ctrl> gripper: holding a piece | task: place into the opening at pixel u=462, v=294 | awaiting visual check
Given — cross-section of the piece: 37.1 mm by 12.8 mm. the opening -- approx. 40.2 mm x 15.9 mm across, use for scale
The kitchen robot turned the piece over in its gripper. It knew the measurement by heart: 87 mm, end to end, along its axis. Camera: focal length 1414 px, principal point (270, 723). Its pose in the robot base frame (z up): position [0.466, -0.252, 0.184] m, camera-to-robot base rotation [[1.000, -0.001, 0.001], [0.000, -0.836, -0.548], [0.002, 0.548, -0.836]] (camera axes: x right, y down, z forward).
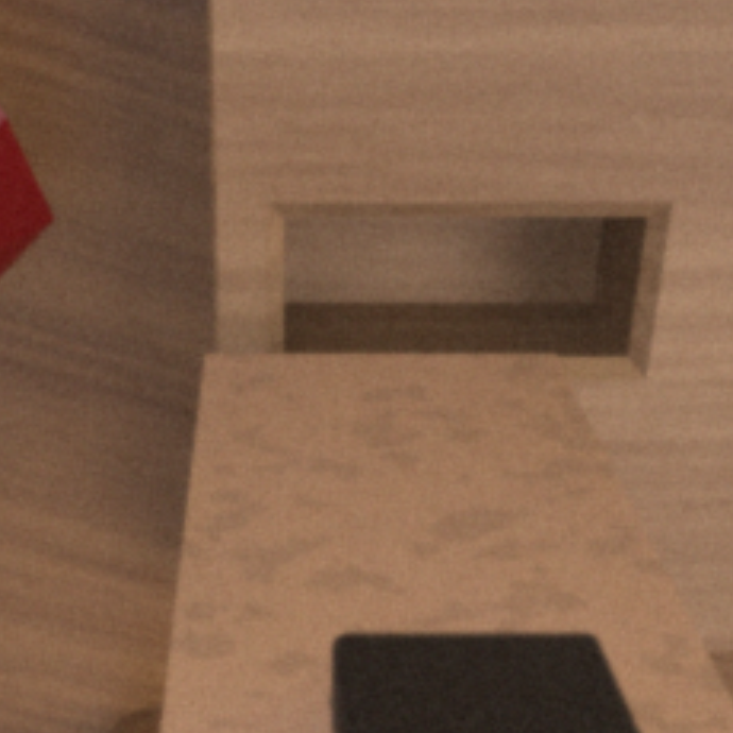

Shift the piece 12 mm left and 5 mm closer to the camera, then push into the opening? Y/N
No. That move goes the wrong way. Shift the piece 12 mm right and 5 mm closer to the camera. Then guide it straight in.
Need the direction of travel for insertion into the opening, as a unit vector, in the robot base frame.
[0.00, 0.00, -1.00]
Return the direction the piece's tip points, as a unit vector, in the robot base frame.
[0.00, 0.00, -1.00]
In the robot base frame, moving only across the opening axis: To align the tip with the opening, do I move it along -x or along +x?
+x
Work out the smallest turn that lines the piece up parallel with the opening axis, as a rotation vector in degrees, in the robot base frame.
[0, 0, 0]
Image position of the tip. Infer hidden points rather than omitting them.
(377, 409)
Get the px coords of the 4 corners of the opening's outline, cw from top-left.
(284, 221), (651, 221), (631, 363), (283, 363)
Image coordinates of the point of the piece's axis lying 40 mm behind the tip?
(406, 579)
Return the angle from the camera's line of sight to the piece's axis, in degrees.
21°
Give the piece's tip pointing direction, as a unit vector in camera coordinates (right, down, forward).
[0.00, -0.55, 0.84]
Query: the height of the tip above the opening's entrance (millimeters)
12 mm
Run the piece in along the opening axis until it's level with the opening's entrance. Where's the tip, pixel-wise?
(370, 372)
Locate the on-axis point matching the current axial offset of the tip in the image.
(475, 327)
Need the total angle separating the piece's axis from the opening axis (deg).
0°
